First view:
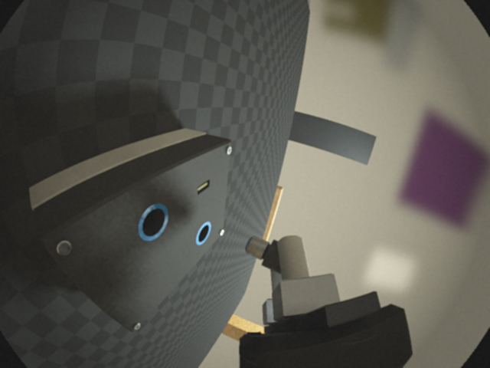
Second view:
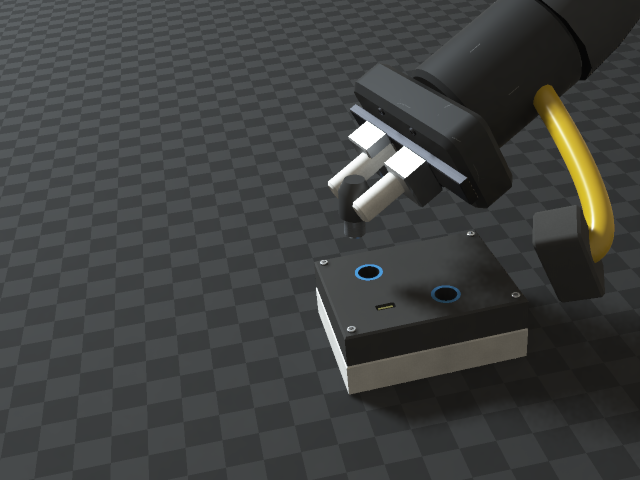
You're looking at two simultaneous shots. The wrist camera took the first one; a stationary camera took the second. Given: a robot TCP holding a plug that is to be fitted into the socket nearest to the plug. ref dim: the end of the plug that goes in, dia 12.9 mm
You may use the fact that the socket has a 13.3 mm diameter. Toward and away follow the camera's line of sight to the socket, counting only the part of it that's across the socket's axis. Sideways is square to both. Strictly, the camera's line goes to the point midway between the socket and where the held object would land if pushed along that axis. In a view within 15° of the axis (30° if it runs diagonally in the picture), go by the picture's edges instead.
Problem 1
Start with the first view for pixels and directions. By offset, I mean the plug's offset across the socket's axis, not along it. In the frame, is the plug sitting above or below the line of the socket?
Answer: Above
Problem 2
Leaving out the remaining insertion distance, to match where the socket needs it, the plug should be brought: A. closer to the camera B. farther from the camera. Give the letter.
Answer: A
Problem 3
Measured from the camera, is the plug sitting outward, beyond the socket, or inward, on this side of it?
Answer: Outward
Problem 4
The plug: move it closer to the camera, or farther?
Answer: Closer
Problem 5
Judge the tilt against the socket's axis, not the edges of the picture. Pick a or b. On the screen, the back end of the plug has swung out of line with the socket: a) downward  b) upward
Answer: a
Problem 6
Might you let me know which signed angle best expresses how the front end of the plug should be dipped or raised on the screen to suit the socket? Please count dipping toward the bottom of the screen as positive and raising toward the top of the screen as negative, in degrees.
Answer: +3°
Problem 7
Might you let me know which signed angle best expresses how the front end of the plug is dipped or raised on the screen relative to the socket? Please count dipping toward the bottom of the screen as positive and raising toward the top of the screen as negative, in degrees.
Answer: -3°
